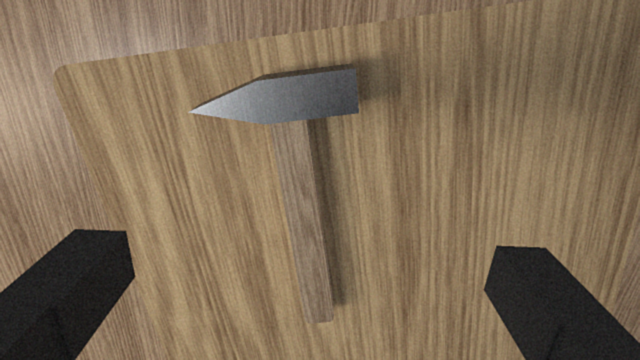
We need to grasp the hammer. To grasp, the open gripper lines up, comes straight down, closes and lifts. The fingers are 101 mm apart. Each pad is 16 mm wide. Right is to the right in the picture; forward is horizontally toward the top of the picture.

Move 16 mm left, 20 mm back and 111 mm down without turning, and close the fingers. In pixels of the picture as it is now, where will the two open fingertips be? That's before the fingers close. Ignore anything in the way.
(202, 170) and (374, 177)

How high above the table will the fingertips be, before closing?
14 mm

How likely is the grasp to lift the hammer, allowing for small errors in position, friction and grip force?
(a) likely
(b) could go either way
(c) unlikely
a

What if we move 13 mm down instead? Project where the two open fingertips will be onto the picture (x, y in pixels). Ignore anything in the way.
(150, 230) and (472, 242)

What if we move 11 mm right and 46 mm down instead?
(214, 184) and (467, 195)

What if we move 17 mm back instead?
(143, 300) and (478, 313)

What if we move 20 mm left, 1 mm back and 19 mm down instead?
(99, 223) and (405, 235)

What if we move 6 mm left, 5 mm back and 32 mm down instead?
(159, 213) and (434, 224)

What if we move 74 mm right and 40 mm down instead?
(376, 192) and (638, 203)
